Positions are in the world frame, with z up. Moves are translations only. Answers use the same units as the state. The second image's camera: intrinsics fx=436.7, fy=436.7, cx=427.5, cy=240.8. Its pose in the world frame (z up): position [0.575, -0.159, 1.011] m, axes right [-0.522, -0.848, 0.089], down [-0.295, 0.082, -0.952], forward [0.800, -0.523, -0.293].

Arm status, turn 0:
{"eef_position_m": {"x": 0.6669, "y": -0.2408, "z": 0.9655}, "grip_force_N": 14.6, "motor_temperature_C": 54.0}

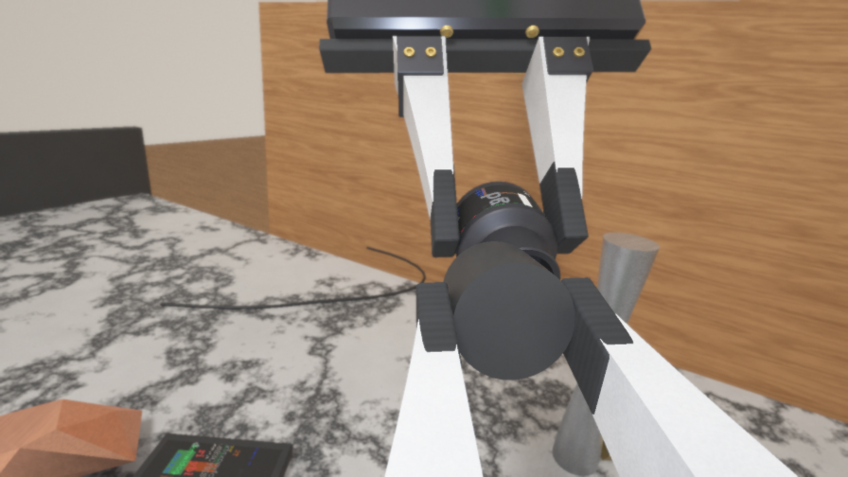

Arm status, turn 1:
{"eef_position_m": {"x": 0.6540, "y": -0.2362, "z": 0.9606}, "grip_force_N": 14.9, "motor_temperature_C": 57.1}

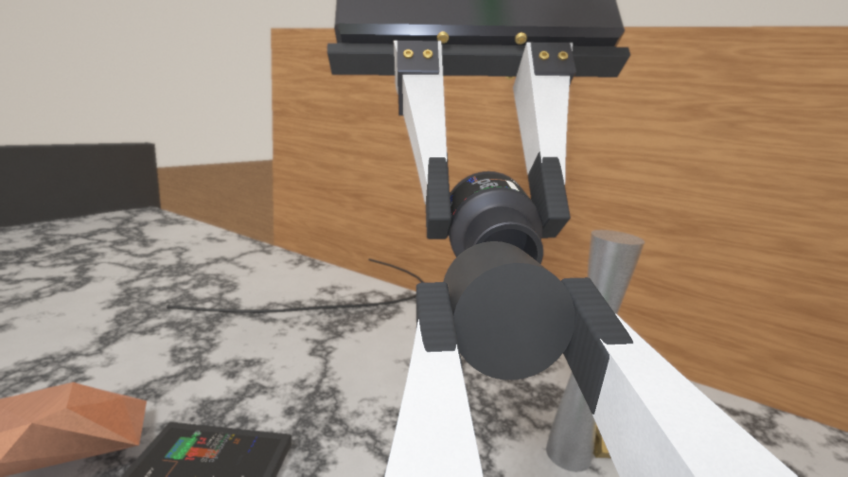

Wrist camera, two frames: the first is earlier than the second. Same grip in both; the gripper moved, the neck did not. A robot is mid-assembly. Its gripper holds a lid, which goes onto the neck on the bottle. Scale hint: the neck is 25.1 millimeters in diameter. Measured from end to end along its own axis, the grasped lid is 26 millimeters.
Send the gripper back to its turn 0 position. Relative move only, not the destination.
{"x": 0.0129, "y": -0.0046, "z": 0.0049}
